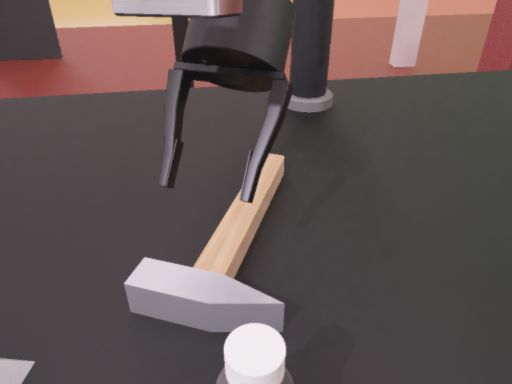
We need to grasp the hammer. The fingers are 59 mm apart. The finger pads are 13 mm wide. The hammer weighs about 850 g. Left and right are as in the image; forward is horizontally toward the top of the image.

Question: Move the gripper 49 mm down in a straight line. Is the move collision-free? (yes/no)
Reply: yes
